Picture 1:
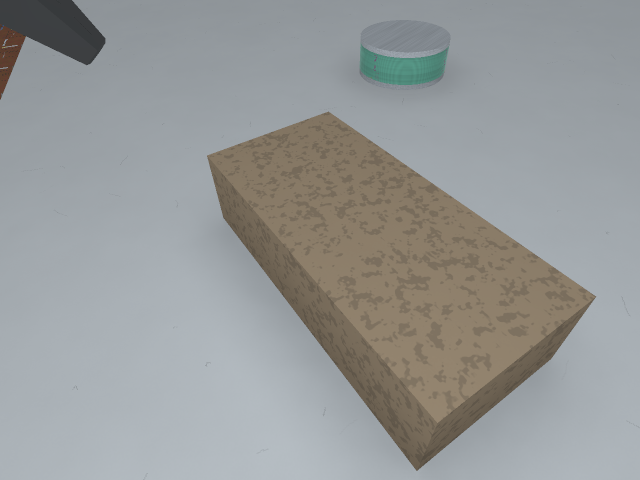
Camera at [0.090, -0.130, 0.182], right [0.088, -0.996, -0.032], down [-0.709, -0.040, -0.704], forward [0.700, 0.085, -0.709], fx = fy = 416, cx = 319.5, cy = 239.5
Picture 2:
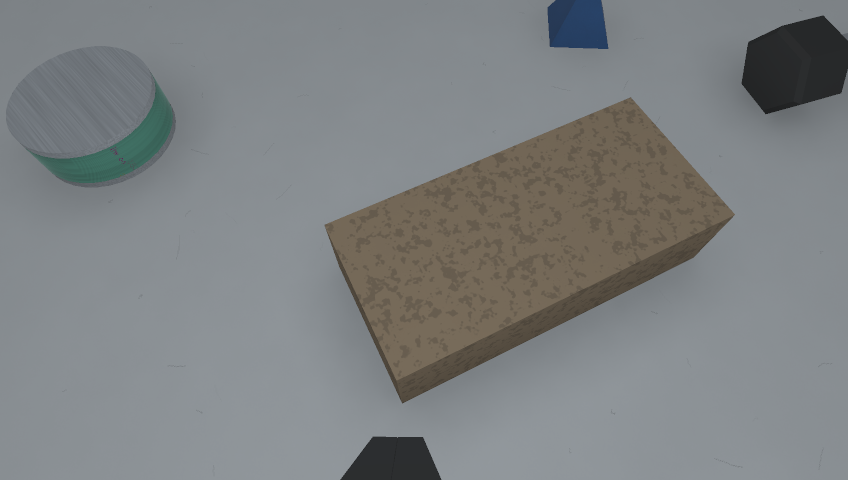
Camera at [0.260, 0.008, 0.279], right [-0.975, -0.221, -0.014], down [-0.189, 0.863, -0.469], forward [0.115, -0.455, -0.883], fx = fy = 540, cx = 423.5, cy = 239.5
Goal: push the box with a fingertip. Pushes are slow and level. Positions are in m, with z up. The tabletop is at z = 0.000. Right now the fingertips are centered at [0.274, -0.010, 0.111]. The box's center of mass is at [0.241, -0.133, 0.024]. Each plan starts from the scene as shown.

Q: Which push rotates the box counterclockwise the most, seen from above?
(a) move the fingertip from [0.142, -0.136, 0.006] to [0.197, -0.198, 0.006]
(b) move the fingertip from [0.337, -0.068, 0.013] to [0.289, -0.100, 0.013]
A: (a)
